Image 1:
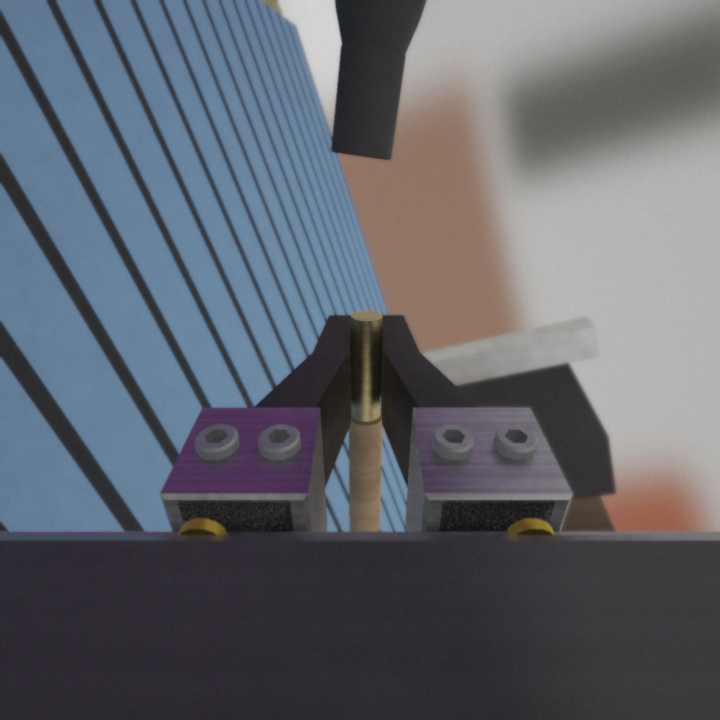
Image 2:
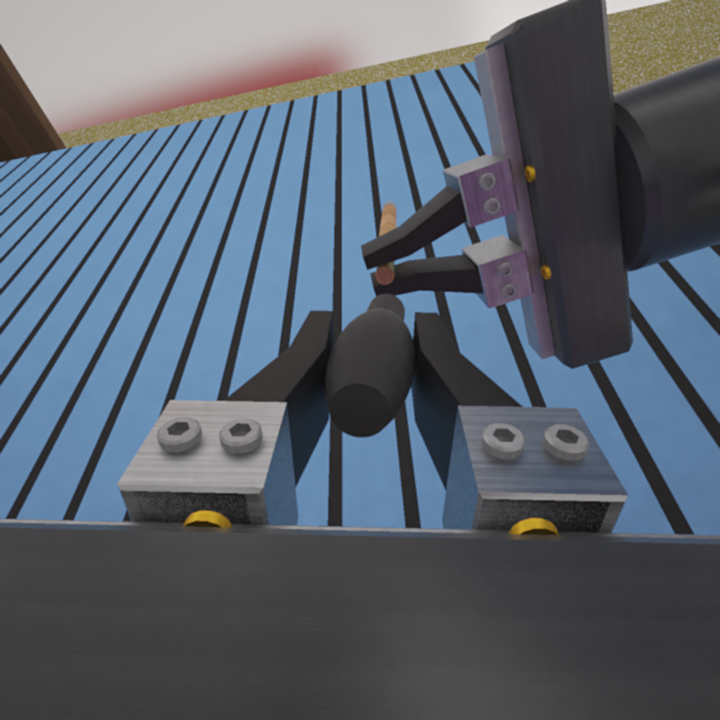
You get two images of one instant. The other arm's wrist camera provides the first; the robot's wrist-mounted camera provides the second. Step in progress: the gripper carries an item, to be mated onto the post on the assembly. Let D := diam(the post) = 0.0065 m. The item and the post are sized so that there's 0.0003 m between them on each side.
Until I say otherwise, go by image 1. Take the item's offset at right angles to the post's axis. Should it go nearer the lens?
No

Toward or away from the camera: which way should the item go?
Away from the camera

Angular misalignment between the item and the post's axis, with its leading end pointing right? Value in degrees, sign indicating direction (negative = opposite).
-7
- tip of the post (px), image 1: [366, 315]
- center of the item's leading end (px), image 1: [361, 156]
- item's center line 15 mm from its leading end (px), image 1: [372, 57]
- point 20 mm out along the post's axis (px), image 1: [367, 214]
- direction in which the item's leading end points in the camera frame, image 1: [-0.13, 0.91, 0.39]
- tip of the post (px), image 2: [384, 275]
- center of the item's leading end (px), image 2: [386, 311]
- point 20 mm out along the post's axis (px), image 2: [383, 296]
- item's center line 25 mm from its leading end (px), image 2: [378, 340]
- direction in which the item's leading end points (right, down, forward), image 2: [0.11, -0.36, 0.93]
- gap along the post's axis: 0.030 m
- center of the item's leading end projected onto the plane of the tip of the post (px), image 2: [388, 278]
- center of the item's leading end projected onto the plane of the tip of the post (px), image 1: [360, 316]
